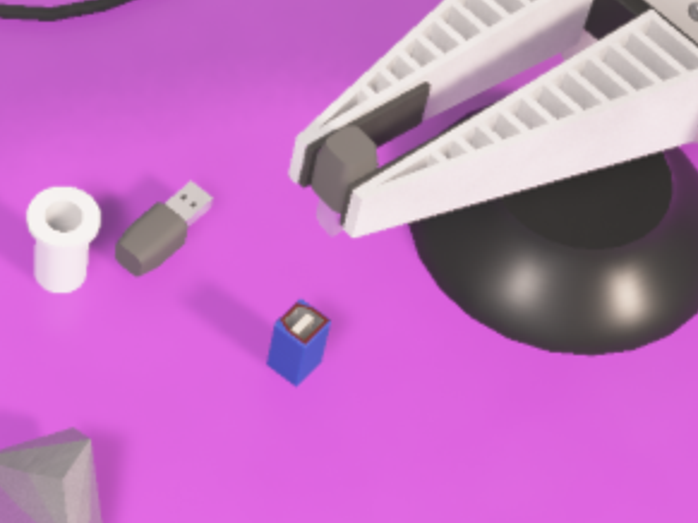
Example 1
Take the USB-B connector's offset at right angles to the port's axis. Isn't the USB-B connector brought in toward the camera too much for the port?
Yes
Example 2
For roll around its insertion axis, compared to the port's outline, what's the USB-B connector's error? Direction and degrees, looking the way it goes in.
Clockwise 11.2°
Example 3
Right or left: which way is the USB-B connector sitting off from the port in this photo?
right
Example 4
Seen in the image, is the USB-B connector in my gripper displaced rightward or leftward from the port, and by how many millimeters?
Rightward, 2 mm
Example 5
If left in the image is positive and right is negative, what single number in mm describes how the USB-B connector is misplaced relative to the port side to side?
-2 mm
